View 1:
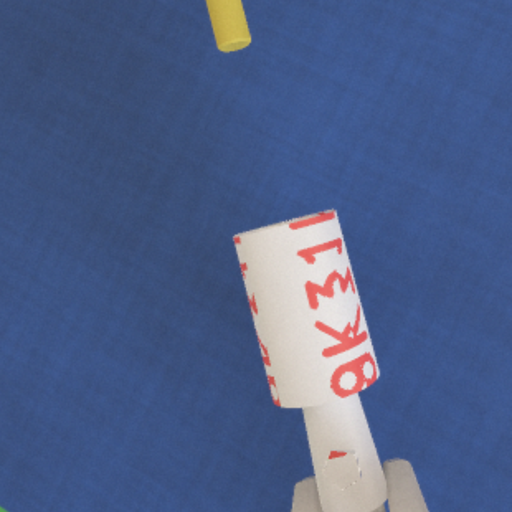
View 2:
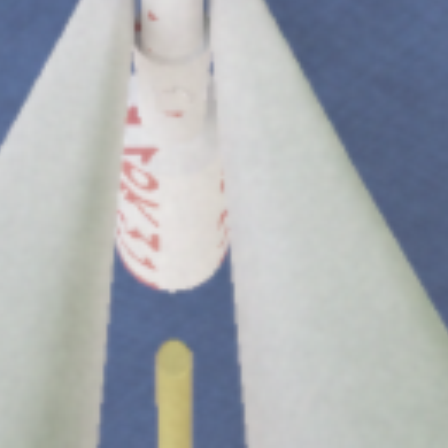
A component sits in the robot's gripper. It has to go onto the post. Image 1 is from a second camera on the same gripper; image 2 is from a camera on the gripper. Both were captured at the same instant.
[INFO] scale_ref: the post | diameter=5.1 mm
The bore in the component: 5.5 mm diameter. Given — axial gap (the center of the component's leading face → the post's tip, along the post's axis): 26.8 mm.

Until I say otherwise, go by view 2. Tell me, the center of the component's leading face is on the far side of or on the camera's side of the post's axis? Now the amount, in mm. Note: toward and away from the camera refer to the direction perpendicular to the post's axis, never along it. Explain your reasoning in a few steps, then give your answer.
View 2: leading end at (172, 229), post at (174, 357)
View 1: leading end at (284, 221), post at (235, 46)
Let g be the gap along the axis, d the offset away from view 2's camera, and s the offset to the right in view 2
s ≈ -0.2 mm
In view 2 it looks 13.6 mm out along the axis: 0.42 g + 0.91 d = 13.6
In view 1 it looks 26.4 mm out along the axis: 0.96 g + 0.27 d + 0.04 s = 26.4
Solving: g = 26.8 mm, d = 2.6 mm
So: Far side, 2.6 mm
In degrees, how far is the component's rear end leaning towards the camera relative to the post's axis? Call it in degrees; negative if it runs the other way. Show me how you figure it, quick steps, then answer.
If it were straight, the component would be seen about 30° from end-on
It's seen about 30° from end-on
Its rear end leans 30 - 30 = 0°
So: 0
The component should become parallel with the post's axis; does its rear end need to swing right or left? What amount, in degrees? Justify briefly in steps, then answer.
Leading end at (172, 229)
30 mm back along its center line: (172, 80)
If it were straight, that would be at (172, 80)
The difference has a component of 0.0 px right
At about 8.26 px/mm, that's 0.0 / 8.26 = 0.0 mm
Its rear end leans asin(0.0 / 30) = 0° that way
So: 0°
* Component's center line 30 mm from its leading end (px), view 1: (338, 433)
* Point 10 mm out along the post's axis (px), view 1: (251, 110)
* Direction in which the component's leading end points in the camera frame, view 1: [-0.25, -0.96, 0.15]
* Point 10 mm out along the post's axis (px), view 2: (174, 319)
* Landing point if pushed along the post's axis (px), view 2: (172, 338)
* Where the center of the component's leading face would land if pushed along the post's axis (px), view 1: (240, 50)
